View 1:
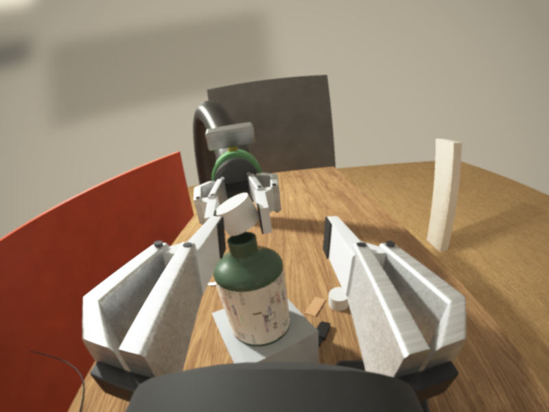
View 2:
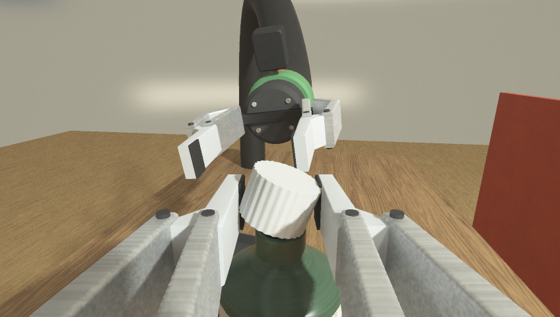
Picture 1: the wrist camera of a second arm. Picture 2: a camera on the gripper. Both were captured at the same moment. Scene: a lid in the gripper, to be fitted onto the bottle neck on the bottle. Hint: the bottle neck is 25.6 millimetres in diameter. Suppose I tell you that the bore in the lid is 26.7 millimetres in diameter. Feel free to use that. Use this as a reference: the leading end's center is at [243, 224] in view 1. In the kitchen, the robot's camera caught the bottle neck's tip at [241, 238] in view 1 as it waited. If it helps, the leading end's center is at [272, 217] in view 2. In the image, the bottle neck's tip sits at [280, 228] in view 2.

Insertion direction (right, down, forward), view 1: [0.12, 0.93, 0.34]
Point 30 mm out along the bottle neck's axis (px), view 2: [280, 171]
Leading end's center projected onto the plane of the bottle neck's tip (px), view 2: [272, 235]

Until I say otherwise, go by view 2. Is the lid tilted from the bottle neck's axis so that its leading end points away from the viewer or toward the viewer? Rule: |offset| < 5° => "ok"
ok
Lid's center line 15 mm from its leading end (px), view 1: [235, 210]
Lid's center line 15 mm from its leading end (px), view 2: [283, 189]
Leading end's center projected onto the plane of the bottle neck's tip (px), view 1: [245, 233]

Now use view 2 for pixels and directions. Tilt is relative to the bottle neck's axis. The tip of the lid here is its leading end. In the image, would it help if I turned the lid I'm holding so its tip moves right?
Yes

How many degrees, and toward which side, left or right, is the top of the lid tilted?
20 degrees, right
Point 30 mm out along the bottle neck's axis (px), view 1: [235, 205]

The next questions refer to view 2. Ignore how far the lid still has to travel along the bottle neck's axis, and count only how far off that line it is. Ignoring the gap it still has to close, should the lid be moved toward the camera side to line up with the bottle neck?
No

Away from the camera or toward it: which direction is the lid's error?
Toward the camera.
